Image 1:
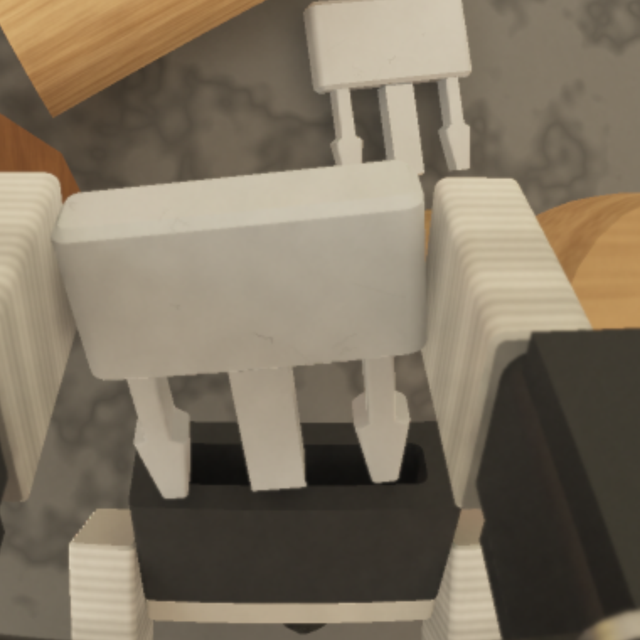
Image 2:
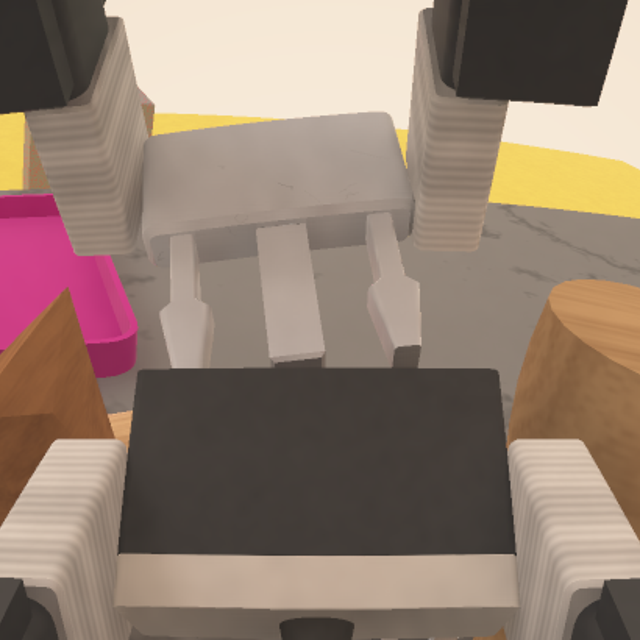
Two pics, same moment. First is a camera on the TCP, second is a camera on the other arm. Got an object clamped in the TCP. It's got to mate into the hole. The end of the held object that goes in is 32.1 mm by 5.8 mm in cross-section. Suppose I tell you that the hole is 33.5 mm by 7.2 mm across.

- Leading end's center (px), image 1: [279, 473]
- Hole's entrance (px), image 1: [296, 464]
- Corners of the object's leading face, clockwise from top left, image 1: [165, 464], [393, 445], [398, 480], [161, 498]
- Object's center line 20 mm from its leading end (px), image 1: [258, 353]
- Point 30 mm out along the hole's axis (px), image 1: [305, 277]
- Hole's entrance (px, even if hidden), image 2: [318, 399]
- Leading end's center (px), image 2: [298, 370]
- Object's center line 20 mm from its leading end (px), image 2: [281, 241]
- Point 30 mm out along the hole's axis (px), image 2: [320, 211]
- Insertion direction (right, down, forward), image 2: [0.00, 0.91, -0.42]
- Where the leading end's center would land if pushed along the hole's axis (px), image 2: [298, 386]
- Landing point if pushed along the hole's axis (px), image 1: [278, 484]
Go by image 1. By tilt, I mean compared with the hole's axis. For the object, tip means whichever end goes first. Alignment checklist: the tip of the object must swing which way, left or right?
left
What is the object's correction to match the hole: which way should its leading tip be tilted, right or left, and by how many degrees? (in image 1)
Left, 7.6 degrees
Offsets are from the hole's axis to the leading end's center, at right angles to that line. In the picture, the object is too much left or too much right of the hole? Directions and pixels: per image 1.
Too much left
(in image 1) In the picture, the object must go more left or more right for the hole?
More right
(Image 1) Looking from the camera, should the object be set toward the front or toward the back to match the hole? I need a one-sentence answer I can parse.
It should be set toward the back.
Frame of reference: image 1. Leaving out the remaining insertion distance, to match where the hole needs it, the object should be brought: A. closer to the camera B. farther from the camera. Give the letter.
B
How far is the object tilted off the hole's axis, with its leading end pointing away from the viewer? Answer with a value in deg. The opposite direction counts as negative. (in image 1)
-0.2
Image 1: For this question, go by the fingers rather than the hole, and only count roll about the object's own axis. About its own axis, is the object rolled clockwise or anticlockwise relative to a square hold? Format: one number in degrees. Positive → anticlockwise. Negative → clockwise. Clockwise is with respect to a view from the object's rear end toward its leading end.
0.0
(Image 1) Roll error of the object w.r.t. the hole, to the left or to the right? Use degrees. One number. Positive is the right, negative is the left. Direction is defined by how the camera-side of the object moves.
0.0
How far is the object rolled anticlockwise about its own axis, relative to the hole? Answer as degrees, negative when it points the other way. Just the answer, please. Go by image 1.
0.0
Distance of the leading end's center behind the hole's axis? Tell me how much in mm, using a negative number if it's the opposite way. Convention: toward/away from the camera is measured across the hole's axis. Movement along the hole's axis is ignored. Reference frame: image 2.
-3.3
